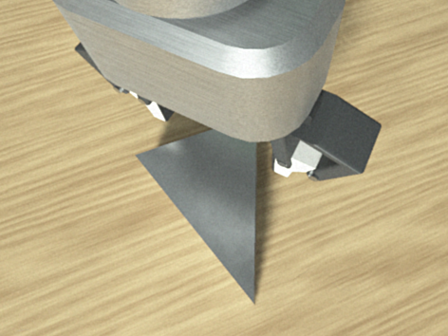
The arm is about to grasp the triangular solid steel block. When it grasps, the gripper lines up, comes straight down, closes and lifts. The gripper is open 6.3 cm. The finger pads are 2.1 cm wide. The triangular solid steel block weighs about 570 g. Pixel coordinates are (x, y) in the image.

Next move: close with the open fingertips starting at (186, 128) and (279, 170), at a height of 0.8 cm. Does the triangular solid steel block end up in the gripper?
No.
